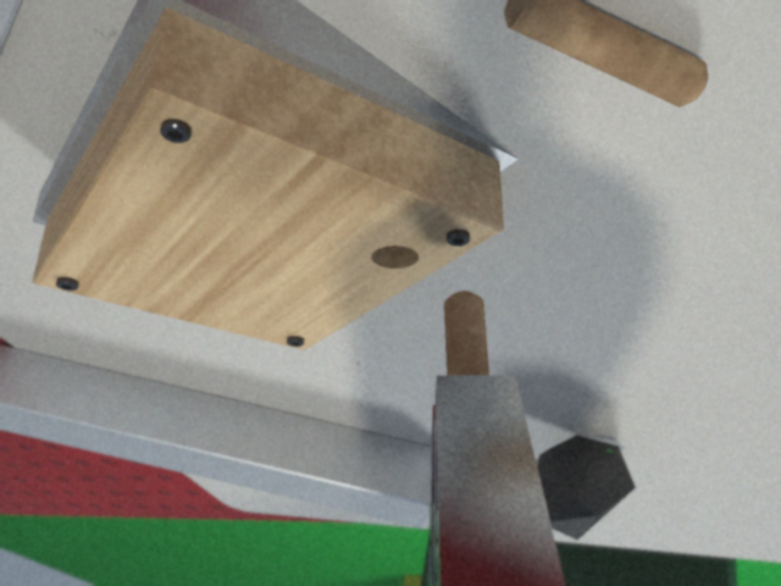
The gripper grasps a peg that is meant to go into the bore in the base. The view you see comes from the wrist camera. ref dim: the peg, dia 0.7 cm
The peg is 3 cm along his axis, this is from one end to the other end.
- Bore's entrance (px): (395, 257)
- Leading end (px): (463, 297)
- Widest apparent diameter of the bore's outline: 48 px
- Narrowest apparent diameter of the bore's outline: 23 px
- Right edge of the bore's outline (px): (419, 257)
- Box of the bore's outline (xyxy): [371, 245, 419, 268]
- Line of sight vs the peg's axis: 59°
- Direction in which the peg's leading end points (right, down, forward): [0.00, -0.85, 0.53]
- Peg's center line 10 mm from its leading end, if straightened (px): (465, 351)
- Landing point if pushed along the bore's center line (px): (462, 258)
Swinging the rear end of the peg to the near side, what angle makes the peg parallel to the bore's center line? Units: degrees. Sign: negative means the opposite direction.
-6
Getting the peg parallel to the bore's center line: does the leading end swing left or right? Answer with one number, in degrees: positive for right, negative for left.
1
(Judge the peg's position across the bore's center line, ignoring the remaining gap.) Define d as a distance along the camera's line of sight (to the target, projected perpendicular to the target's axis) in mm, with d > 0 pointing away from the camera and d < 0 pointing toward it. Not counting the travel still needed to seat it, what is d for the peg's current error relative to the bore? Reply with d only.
0.9
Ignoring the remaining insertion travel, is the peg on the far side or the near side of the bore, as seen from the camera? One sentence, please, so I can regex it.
It is on the far side.
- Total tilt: 6°
